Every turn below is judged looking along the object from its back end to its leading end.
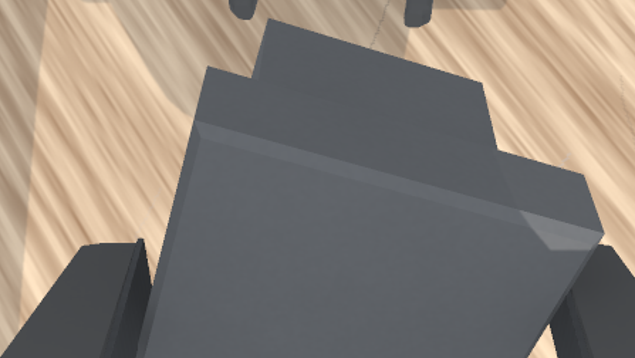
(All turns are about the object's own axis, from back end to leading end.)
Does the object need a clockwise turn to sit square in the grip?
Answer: No
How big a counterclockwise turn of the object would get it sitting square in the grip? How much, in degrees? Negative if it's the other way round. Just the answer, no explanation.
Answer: +18
